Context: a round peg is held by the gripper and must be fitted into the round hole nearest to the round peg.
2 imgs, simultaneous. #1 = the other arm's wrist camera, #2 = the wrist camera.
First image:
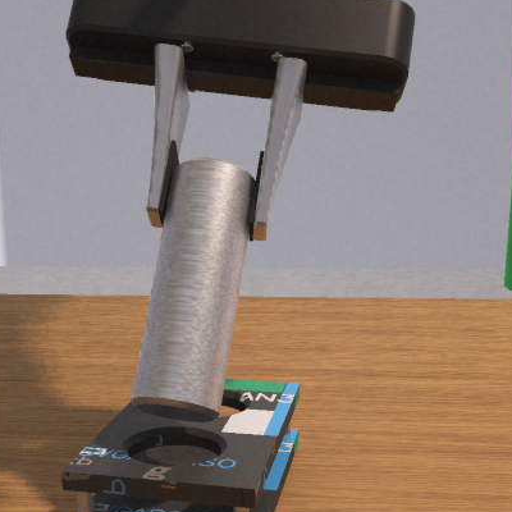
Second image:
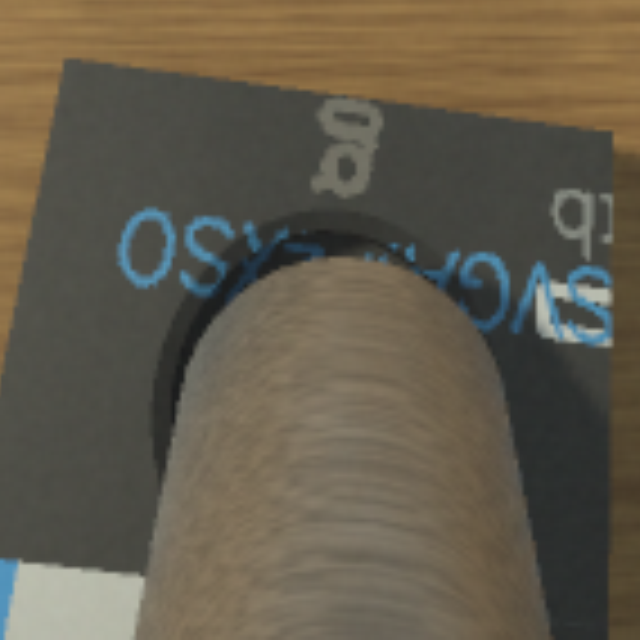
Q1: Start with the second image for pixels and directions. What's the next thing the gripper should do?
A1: Swing the round peg's back end 6.2 degrees right and 29.8 degrees up in the image, pivoting on its tip. Then push it straight in.
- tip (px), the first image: (174, 413)
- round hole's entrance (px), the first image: (174, 445)
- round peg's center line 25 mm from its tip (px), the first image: (186, 344)
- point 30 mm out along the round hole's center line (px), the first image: (173, 363)
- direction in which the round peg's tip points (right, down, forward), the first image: [-0.16, 0.96, -0.22]
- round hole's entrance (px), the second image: (329, 404)
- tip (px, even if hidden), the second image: (342, 408)
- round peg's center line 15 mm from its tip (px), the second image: (342, 515)
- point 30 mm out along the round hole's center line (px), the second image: (369, 416)
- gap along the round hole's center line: 12 mm
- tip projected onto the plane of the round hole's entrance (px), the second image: (328, 404)
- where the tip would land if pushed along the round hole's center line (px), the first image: (174, 445)
